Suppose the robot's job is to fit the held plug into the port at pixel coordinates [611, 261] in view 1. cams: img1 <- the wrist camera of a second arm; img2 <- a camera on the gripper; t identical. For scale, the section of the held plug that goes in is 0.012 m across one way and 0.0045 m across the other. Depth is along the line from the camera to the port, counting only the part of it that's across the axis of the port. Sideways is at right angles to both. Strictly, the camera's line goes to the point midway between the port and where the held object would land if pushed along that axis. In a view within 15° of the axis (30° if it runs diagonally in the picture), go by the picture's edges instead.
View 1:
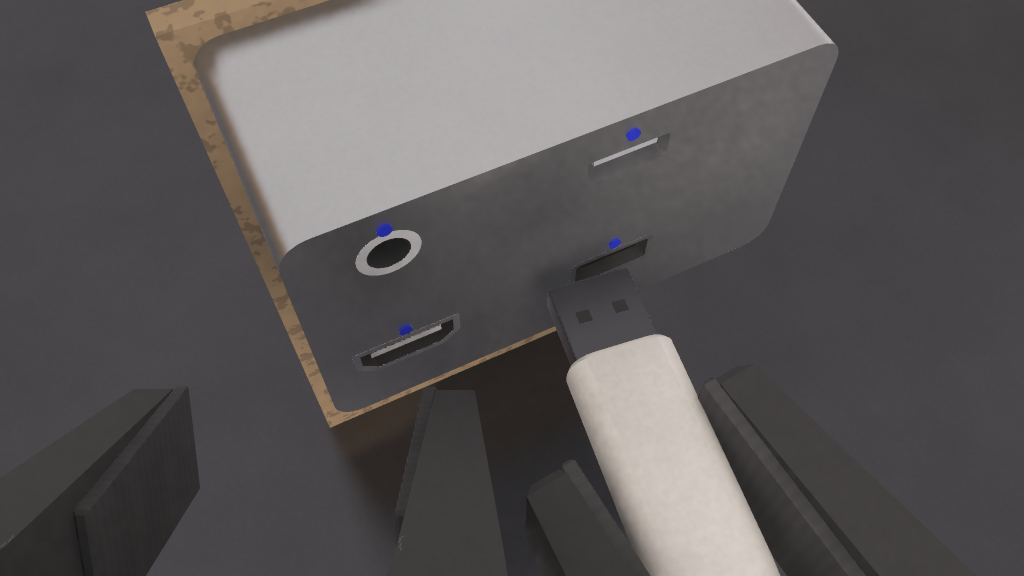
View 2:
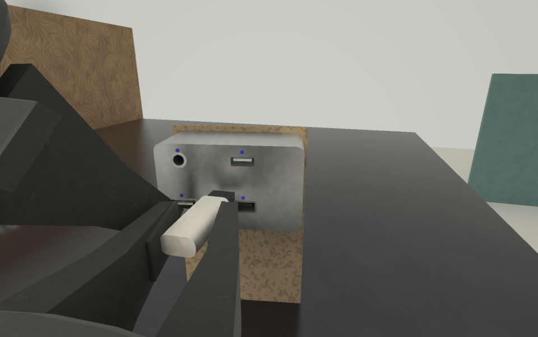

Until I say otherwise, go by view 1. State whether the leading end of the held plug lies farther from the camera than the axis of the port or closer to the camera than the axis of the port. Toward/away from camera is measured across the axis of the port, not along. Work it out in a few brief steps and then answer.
View 1: tip at [586, 285], port at [611, 261]
View 2: tip at [223, 194], port at [243, 206]
Let g be the gap along the axis, d the offset away from view 1's camera, and s the offset to the right in view 1
s ≈ -5.0 mm
In view 1 it looks 1.1 mm out along the axis: 0.9 g + 0.43 d + 0.01 s = 1.1
In view 2 it looks -11.5 mm across the axis (right is positive): 0.64 d + 0.77 s = -11.5
Solving: g = 7.0 mm, d = -12.0 mm
=> Closer
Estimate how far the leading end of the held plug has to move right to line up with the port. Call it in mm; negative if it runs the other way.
5.0
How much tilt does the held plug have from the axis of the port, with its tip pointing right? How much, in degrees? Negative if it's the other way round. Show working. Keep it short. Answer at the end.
Tip at [586, 285]
30 mm back along its center line: [669, 479]
If it were straight, that would be at [696, 468]
The difference has a component of 28.3 px left
At about 7.88 px/mm, that's 28.3 / 7.88 = 3.6 mm
Its back end leans asin(3.6 / 30) = 7° that way, so its tip points right
=> 7
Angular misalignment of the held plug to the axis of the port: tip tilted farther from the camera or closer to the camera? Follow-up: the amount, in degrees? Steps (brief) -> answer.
If it were straight, the held plug would be seen about 65° from end-on
It's seen about 63° from end-on
Its back end leans 65 - 63 = 2° closer to the camera, so its tip points farther from the camera
=> Farther, 2°
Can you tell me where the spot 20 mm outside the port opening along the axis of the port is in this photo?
[676, 365]
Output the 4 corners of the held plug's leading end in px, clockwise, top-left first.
[547, 289], [627, 266], [624, 282], [546, 305]
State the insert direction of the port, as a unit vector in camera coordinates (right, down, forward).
[-0.44, -0.78, 0.45]
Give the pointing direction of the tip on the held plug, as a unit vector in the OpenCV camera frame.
[-0.32, -0.82, 0.48]
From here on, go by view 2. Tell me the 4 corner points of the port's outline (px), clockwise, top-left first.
[231, 202], [254, 202], [254, 211], [232, 210]
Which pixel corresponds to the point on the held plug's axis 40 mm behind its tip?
[188, 233]
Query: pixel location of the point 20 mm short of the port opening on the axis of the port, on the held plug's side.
[236, 224]
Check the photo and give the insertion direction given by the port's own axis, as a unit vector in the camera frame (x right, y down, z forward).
[0.08, -0.31, 0.95]
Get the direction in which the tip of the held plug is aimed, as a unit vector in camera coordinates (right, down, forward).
[0.21, -0.30, 0.93]
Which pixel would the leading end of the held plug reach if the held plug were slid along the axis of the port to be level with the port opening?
[226, 189]
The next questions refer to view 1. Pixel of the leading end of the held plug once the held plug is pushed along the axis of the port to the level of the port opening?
[563, 248]
